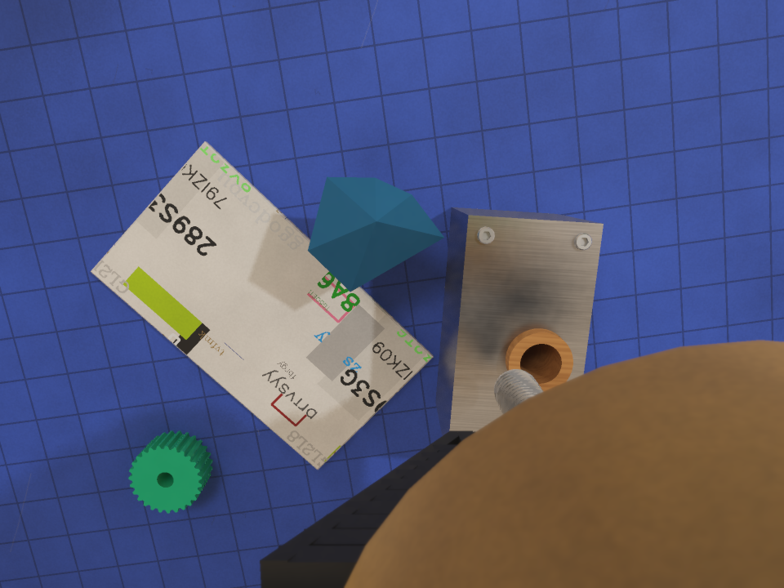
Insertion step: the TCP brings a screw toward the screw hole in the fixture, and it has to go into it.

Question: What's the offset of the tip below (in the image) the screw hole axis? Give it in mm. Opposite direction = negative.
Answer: 2.0

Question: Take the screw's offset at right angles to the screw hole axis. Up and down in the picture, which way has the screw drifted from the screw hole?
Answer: Down

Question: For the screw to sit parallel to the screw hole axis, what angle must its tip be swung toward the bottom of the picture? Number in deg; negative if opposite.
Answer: 0

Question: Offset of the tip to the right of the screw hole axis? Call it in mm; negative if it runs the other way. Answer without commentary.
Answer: -10.9

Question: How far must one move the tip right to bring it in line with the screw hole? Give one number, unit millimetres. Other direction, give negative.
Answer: 10.9

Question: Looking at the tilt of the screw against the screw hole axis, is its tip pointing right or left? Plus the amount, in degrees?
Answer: 0 degrees
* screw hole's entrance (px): [540, 363]
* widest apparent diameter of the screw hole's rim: 42 px
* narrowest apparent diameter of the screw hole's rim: 39 px
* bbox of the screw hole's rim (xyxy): [520, 343, 561, 383]
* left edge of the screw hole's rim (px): [520, 363]
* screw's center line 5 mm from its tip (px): [518, 395]
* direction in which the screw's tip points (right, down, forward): [0.00, -0.19, 0.98]
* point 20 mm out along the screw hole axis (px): [560, 387]
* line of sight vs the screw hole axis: 23 degrees
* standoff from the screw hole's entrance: 15.8 mm
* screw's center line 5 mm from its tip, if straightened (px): [518, 395]
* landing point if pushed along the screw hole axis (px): [503, 370]
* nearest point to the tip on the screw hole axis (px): [555, 382]
